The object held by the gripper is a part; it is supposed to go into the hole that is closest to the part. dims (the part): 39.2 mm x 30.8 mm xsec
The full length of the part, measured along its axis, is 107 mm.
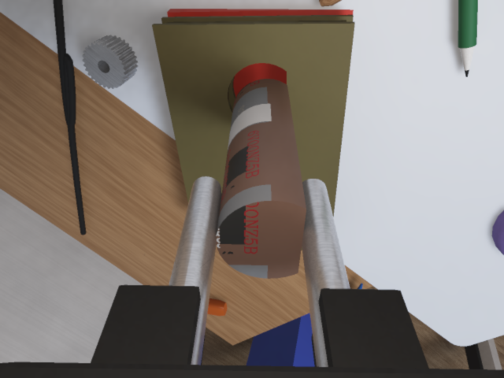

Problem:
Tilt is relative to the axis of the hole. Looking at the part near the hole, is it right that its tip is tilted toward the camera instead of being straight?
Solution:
No
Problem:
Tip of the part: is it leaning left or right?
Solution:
Left.
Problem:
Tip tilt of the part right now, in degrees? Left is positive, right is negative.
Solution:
+7.7°
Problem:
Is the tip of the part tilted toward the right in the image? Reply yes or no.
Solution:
no
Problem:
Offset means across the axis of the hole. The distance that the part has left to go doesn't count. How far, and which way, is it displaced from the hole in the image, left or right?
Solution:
3.4 mm right
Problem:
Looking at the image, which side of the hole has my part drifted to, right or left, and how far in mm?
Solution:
Right, 3.4 mm
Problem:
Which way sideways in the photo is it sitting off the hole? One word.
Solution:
right
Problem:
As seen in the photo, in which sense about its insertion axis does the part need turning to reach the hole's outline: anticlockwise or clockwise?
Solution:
anticlockwise
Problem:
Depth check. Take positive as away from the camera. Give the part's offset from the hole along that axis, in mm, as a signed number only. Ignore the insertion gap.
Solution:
+3.5
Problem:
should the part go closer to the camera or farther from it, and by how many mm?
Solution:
closer to the camera, 3.5 mm
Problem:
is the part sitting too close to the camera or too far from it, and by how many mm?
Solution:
too far from the camera, 3.5 mm
